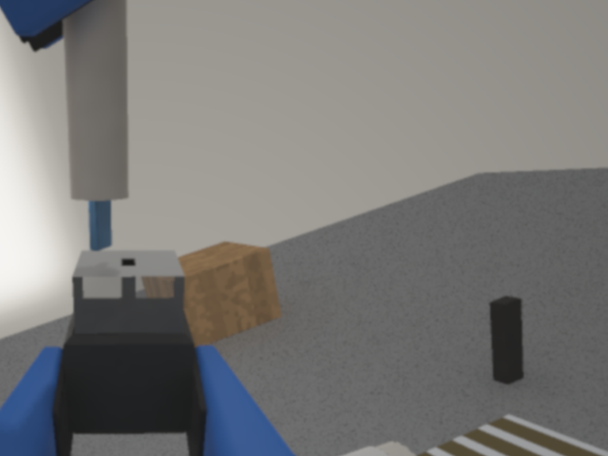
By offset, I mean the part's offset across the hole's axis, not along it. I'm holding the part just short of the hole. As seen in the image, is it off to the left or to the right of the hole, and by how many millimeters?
To the left, 4.0 mm
